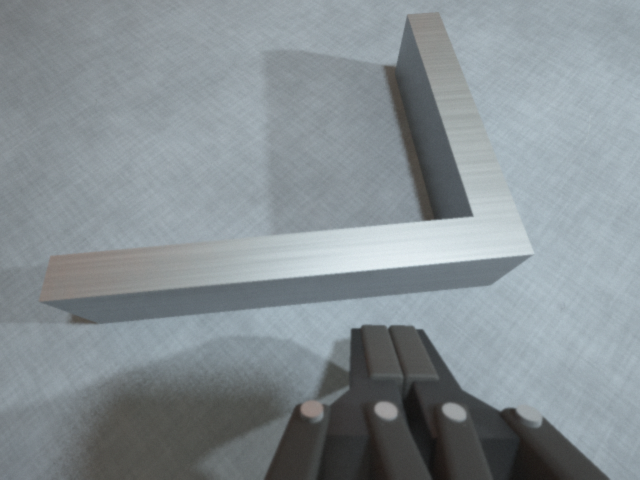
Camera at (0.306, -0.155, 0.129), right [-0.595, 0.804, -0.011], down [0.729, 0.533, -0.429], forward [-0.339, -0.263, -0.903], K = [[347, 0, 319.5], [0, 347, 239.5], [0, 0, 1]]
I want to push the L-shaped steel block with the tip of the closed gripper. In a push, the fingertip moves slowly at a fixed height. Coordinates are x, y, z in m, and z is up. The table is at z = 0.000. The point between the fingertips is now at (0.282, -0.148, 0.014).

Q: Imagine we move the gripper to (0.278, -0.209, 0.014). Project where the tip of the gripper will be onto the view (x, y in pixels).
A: (250, 240)

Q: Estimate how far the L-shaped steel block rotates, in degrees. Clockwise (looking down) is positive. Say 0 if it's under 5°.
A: 19
